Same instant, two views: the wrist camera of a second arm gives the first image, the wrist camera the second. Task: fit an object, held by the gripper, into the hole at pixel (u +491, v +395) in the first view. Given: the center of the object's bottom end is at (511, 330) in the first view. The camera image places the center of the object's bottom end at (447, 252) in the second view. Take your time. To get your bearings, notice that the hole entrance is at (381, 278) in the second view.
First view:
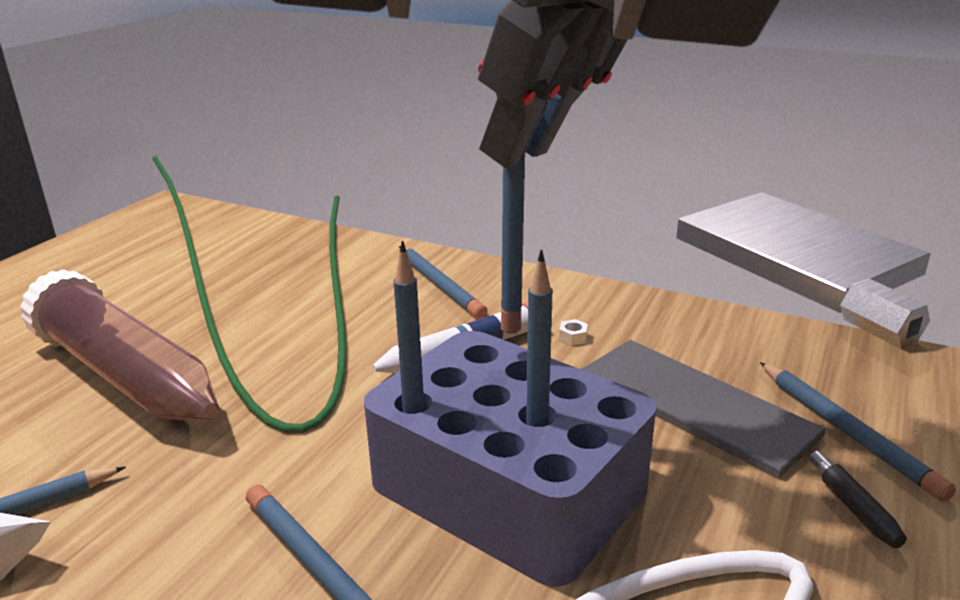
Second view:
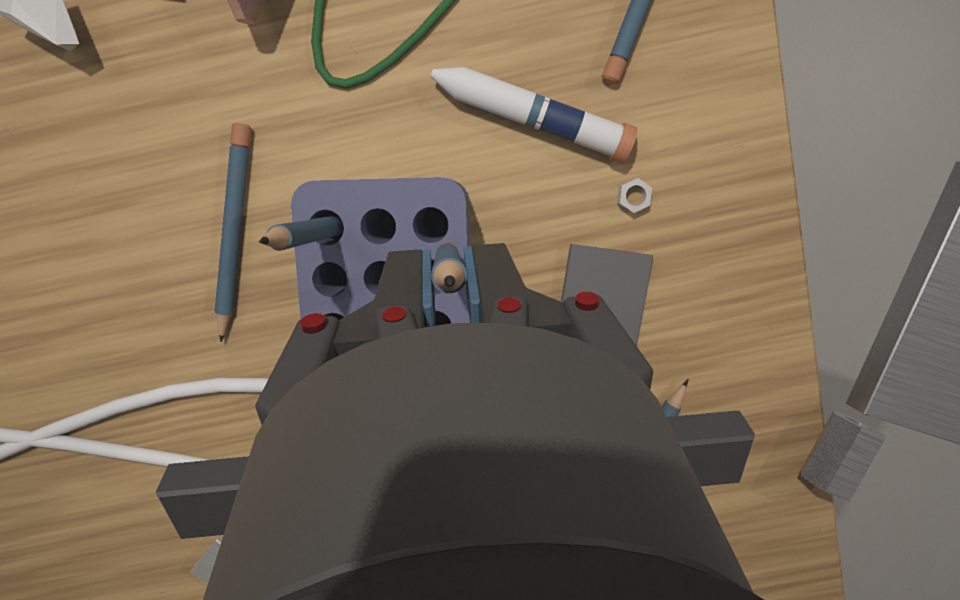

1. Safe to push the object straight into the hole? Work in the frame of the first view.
No. Tilt the object's tail end 5 deg toward the viewer, pivoting on its leading end. Shift the object 7 mm to the left and 28 mm toward the viewer. Then guide it straight in.

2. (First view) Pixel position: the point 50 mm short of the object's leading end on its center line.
(513, 204)

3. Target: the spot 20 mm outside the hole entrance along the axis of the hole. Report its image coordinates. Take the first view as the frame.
(491, 348)

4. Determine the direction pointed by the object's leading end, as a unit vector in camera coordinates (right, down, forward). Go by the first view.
[0.00, 0.92, 0.40]

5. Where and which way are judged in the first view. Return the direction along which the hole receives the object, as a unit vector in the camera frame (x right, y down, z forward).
[0.02, 0.88, 0.48]

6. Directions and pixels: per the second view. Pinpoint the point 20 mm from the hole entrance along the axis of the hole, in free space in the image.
(370, 286)

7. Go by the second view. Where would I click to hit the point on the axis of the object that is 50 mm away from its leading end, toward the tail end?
(448, 263)

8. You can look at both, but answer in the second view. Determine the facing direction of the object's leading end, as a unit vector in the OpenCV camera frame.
[-0.07, -0.13, 0.99]

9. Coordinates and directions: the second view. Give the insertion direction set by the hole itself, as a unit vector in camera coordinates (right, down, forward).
[0.01, -0.17, 0.98]

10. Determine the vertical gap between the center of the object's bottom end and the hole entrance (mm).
11 mm

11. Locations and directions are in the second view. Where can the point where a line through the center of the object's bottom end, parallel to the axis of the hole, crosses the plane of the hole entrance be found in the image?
(449, 249)

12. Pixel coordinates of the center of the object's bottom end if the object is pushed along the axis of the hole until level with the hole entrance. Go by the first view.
(511, 354)
